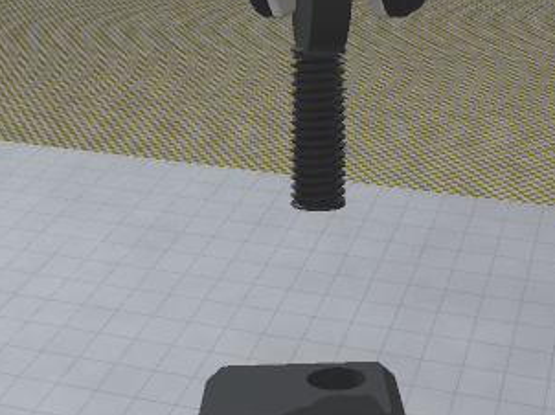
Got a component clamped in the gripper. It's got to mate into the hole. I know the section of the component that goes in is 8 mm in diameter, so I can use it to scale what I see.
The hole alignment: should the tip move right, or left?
right
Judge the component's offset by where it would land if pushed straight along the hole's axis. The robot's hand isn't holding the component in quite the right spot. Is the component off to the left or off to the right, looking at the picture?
It's off to the left.
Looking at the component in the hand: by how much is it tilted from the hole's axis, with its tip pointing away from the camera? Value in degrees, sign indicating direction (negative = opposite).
0
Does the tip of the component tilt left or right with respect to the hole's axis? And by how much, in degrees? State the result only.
left, 1°
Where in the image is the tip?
(318, 205)
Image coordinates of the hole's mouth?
(336, 378)
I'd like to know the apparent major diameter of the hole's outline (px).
60 px
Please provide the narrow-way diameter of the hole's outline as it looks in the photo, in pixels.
23 px
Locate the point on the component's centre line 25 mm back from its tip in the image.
(318, 23)
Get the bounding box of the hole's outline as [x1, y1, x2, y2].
[306, 367, 366, 390]
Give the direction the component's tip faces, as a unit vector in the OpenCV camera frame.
[-0.01, 0.97, 0.26]
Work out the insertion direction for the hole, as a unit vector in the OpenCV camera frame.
[0.01, 0.97, 0.26]
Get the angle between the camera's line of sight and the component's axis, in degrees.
78°
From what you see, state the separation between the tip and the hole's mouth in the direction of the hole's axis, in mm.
25.9 mm
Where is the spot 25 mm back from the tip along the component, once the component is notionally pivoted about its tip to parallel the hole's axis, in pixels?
(314, 23)
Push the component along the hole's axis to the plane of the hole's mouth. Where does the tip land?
(321, 377)
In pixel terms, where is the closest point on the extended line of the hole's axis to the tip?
(334, 206)
